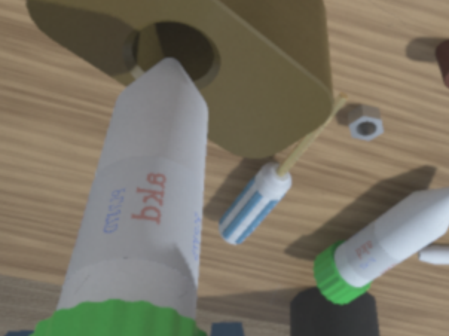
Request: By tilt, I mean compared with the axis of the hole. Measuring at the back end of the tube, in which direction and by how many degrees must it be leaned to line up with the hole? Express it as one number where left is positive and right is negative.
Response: +2°

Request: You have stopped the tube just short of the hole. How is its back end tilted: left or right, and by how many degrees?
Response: Right, 2°

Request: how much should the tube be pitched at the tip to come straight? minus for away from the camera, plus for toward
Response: +7°
